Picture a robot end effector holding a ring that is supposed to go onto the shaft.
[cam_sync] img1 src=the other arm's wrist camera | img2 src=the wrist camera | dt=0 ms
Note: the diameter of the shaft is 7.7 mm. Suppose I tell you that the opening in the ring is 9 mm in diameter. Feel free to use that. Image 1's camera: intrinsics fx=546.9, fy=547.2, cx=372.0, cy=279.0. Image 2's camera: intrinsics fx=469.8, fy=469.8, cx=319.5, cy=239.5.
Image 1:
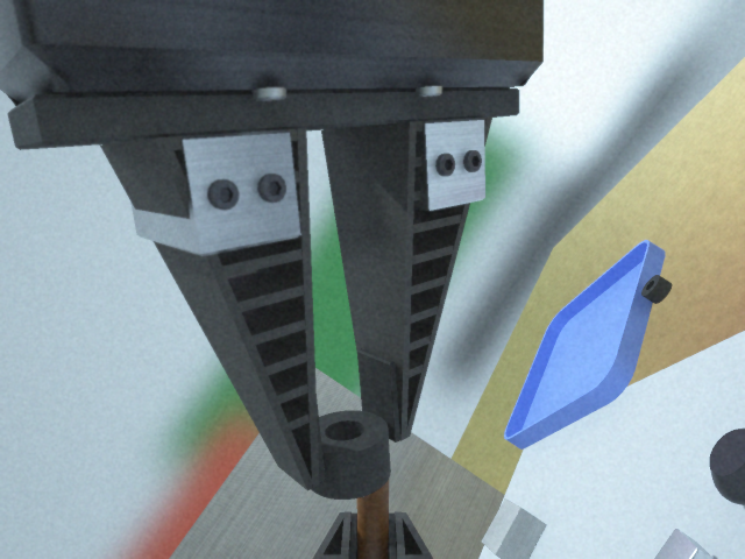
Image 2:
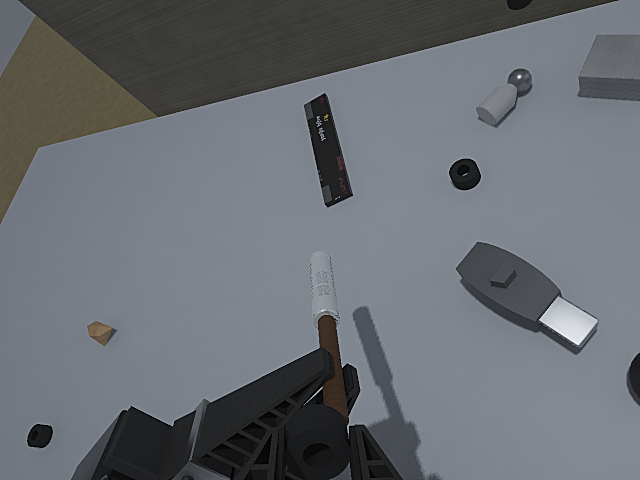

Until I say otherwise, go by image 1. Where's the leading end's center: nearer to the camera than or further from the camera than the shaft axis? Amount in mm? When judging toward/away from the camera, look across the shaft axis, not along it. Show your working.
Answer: Image 1: leading end at (348, 474), shaft at (373, 471)
Image 2: leading end at (316, 429), shaft at (337, 423)
Let g be the gap along the axis, d the offset away from image 1's camera, and s the offset to the right in image 1
s ≈ -5.6 mm
In image 1 it looks -0.5 mm out along the axis: 0.79 g + 0.61 d + 0.02 s = -0.5
In image 2 it looks 1.1 mm out along the axis: 0.72 g - 0.51 d + 0.47 s = 1.1
Solving: g = 2.5 mm, d = -3.8 mm
=> Nearer, 3.8 mm
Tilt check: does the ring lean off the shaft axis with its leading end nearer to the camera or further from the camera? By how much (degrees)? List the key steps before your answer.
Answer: If it were straight, the ring would be seen about 52° from end-on
It's seen about 58° from end-on
Its rear end leans 58 - 52 = 6° further from the camera, so its leading end points nearer to the camera
=> Nearer, 6°
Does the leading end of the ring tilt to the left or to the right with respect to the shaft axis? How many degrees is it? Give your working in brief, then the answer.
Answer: Leading end at (348, 474)
10 mm back along its center line: (345, 434)
If it were straight, that would be at (348, 436)
The difference has a component of 3.0 px to the left
At about 4.51 px/mm, that's 3.0 / 4.51 = 0.7 mm
Its rear end leans asin(0.7 / 10) = 4° that way, so its leading end points to the right
=> Right, 4°
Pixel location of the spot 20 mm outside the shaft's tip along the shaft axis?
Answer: (373, 396)
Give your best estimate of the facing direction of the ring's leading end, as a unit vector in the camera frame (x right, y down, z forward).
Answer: [0.07, 0.97, 0.22]
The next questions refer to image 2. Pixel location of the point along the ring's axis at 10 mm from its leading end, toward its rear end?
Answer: (317, 453)
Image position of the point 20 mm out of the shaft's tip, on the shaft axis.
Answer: (343, 478)
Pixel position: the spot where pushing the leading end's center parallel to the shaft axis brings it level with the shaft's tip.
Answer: (315, 423)
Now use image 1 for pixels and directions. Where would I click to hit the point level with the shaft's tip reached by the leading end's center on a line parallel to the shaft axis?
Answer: (348, 483)
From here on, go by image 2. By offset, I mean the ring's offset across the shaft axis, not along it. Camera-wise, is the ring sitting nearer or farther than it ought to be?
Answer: nearer
